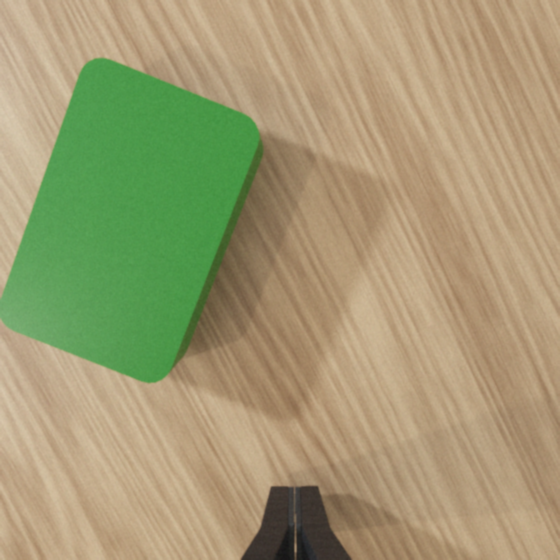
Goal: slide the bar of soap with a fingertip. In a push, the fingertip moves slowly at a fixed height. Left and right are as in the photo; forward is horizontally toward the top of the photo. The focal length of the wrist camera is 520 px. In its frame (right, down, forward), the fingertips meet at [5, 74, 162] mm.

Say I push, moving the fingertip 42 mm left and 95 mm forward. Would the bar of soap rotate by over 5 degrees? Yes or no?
No

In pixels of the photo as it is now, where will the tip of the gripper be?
[154, 209]
